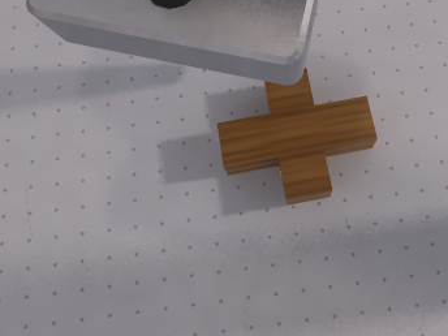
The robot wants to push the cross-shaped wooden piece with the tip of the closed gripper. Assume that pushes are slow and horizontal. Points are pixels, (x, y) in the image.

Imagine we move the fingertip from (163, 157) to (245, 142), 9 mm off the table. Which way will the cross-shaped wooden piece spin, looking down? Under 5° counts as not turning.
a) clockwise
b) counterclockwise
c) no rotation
c
